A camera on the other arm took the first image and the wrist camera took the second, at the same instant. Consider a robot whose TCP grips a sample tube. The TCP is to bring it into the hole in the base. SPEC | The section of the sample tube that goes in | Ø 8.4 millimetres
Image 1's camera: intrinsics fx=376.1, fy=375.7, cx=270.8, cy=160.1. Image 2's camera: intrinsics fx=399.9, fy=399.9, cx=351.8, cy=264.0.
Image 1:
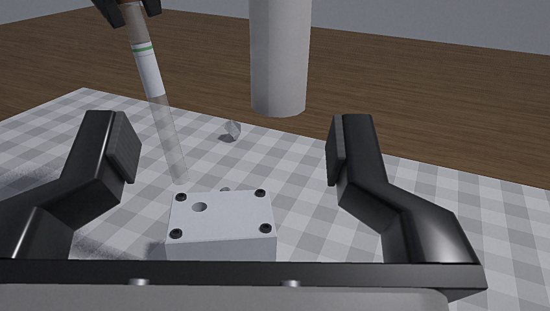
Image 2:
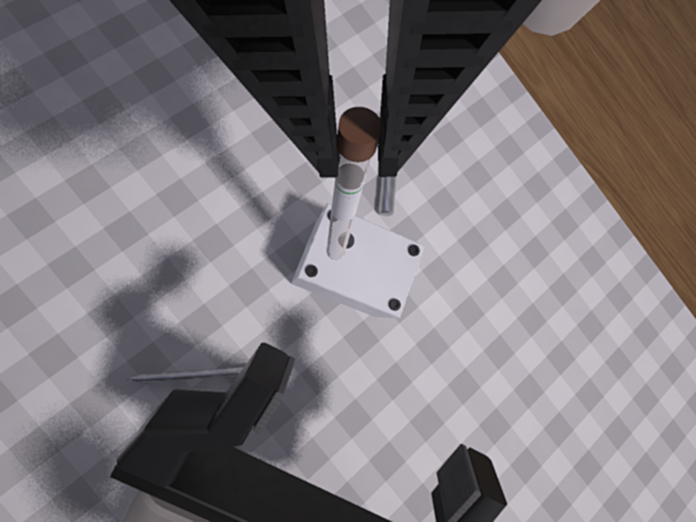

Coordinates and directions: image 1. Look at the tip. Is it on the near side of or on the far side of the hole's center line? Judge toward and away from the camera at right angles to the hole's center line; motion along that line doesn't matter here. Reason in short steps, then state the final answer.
Image 1: tip at [181, 181], hole at [199, 206]
Image 2: tip at [335, 251], hole at [346, 240]
Let g be the gap along the axis, d the offset away from image 1's camera, and s the offset to the right in image 1
s ≈ -7.9 mm
In image 1 it looks 13.8 mm out along the axis: 0.78 g + 0.62 d + 0.01 s = 13.8
In image 2 it looks -7.1 mm out along the axis: 0.26 g + 0.8 d + 0.55 s = -7.1
Solving: g = 27.7 mm, d = -12.4 mm
Final answer: Near side

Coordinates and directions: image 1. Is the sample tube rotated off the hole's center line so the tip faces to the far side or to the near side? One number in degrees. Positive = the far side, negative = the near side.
-8

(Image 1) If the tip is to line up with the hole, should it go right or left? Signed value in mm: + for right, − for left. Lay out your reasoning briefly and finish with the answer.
Tip at [181, 181], hole at [199, 206]
Gap along the axis ≈ 27.9 mm
Pushed straight in, it lands at [186, 223]
Its miss has a component of 14.4 px left
Scale that way ≈ 1.83 px/mm
Offset = 14.4 / 1.83 = 7.9 mm
Final answer: 7.9
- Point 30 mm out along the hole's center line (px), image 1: [195, 163]
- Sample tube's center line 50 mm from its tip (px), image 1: [153, 85]
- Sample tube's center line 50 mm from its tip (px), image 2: [344, 204]
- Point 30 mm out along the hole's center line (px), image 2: [359, 228]
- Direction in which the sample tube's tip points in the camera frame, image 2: [-0.10, 0.28, 0.95]
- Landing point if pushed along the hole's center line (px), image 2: [326, 259]
